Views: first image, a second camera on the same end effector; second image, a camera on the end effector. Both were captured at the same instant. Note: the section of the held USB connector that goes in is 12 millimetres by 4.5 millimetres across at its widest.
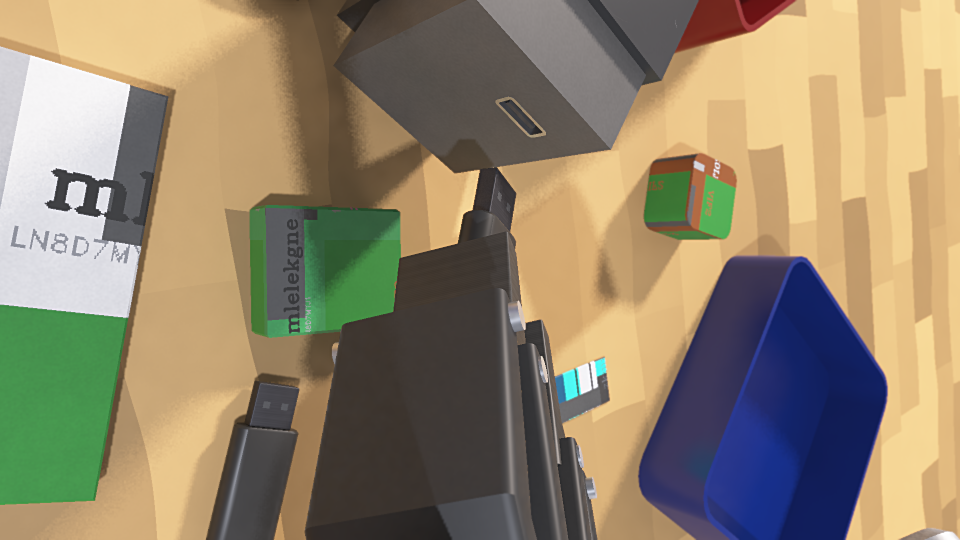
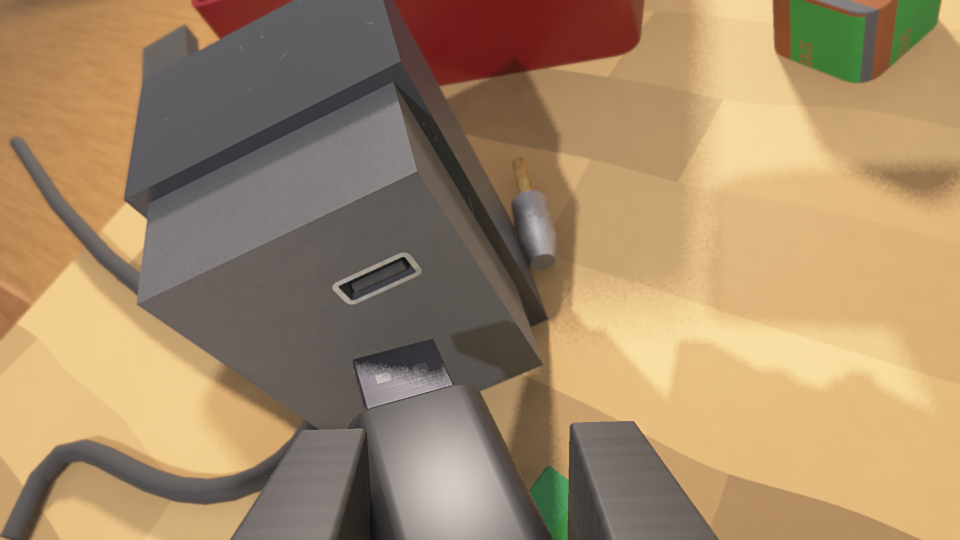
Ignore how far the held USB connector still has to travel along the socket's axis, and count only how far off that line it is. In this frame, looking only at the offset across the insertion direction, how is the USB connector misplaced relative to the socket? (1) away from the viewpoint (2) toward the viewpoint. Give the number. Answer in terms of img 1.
2
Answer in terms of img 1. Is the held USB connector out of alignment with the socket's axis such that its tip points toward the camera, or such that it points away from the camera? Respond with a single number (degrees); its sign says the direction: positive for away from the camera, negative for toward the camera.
5
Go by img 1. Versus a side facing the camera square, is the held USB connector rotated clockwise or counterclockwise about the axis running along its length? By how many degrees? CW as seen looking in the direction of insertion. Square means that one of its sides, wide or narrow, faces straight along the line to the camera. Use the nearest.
28° counterclockwise
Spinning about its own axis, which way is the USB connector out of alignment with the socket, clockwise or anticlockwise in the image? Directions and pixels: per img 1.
It's out clockwise.
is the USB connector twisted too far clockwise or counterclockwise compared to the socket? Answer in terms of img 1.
clockwise
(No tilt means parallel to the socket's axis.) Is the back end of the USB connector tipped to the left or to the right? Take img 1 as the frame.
right
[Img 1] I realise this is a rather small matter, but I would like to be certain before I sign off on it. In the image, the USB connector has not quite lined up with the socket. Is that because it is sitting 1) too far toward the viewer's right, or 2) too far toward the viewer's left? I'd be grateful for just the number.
1
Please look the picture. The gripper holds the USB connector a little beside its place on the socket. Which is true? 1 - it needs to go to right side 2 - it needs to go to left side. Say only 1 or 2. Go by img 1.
2
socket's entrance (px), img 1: [521, 117]
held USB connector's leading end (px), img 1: [498, 180]
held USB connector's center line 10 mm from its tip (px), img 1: [492, 219]
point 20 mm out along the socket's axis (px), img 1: [485, 184]
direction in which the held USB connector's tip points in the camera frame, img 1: [0.16, -0.92, 0.36]
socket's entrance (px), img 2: [377, 278]
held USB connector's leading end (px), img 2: [395, 359]
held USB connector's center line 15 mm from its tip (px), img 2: [421, 432]
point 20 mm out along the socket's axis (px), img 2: [395, 380]
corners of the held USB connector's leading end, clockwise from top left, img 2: [351, 358], [433, 337], [436, 360], [356, 381]
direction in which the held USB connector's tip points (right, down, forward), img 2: [-0.32, -0.51, 0.80]
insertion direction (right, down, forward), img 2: [-0.23, -0.73, 0.64]
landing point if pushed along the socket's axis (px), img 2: [378, 267]
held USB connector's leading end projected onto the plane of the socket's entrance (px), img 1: [530, 119]
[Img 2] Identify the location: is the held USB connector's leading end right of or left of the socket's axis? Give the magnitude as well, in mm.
0.4 mm right
